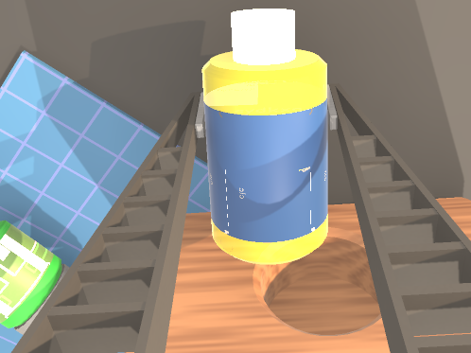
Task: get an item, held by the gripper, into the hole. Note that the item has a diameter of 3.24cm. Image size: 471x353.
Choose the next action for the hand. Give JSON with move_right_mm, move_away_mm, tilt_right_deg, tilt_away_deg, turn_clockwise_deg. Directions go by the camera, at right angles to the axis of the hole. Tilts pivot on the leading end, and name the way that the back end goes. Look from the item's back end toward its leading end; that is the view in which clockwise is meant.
{"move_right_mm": 14.5, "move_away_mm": -5.1, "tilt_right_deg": -1, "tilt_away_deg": -8, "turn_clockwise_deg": 0}
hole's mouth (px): [323, 274]
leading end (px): [270, 233]
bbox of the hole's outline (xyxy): [260, 231, 389, 328]
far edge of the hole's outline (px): [318, 231]
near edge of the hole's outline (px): [330, 328]
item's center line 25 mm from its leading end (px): [267, 150]
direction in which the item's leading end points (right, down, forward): [0.03, 0.97, 0.22]
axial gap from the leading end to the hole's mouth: 10.2 mm
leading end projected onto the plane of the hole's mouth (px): [272, 262]
